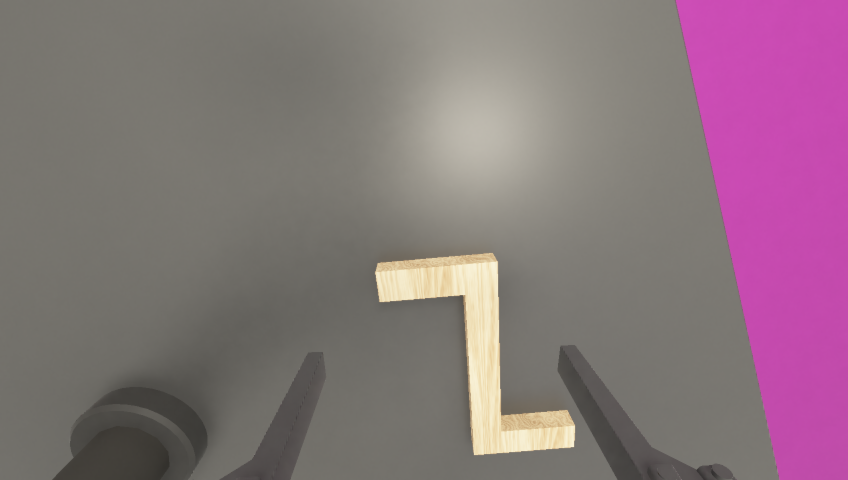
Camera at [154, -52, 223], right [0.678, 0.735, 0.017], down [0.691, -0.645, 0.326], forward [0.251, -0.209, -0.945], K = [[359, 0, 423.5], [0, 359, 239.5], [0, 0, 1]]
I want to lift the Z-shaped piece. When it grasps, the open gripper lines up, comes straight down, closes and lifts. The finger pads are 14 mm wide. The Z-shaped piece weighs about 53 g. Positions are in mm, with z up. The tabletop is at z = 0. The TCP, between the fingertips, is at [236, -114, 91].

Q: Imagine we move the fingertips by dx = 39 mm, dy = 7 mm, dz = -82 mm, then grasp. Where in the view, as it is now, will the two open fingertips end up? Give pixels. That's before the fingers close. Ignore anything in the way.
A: [404, 314] and [556, 310]

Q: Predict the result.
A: It's held firmly, and lifts cleanly.

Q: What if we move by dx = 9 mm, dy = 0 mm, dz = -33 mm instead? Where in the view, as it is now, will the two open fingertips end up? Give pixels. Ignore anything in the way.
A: [352, 334] and [544, 329]

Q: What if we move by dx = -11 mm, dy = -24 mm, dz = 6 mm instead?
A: [263, 390] and [503, 383]
